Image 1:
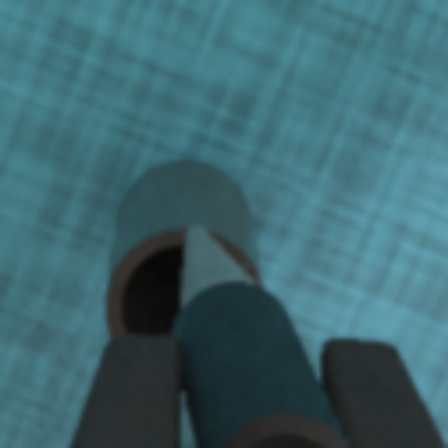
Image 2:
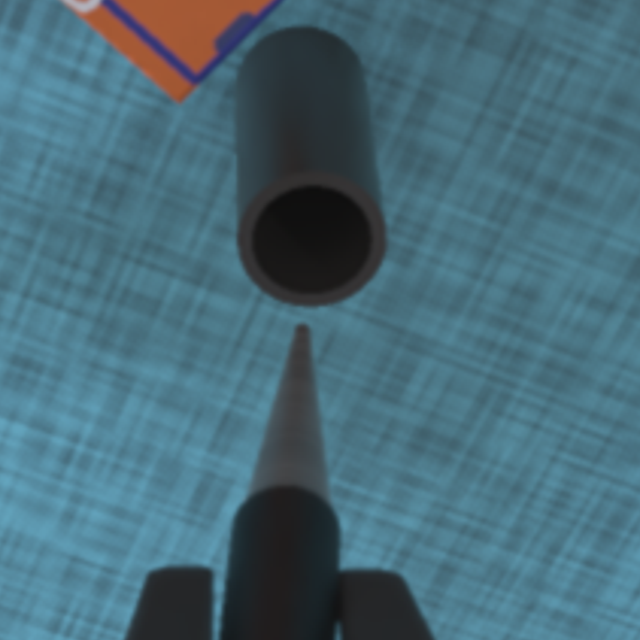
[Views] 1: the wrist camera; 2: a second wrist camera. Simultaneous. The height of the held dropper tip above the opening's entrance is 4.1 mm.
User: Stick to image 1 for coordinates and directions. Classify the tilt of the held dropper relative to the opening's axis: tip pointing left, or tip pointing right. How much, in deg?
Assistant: 4° left

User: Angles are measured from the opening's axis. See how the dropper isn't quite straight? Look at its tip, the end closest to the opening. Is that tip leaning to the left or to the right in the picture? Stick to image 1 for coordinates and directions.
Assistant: Left

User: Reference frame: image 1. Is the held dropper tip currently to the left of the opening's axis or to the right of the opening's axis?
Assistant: right

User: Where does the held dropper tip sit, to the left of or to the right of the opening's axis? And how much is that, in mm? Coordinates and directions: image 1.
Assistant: 1 mm right

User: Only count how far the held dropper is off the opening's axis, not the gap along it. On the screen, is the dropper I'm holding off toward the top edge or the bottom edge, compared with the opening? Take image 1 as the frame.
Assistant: top

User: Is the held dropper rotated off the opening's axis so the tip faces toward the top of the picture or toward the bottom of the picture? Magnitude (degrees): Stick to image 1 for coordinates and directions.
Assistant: 1° up

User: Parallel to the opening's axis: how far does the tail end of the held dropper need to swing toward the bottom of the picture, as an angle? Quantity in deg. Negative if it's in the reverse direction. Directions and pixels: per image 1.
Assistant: -1
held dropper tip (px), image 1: (195, 234)
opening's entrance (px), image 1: (185, 307)
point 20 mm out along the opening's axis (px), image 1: (186, 361)
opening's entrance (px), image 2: (312, 240)
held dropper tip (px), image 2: (302, 330)
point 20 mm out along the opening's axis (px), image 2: (319, 340)
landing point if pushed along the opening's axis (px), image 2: (301, 310)
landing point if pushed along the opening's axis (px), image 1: (195, 225)

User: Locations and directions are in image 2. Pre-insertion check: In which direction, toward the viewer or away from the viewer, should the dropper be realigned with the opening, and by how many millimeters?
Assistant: Toward the viewer, 7 mm

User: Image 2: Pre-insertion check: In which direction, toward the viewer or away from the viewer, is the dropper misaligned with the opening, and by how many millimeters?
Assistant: Away from the viewer, 7 mm

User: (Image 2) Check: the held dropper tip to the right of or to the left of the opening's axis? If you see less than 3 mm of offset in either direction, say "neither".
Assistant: neither

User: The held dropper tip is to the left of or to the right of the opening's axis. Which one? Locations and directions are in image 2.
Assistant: left
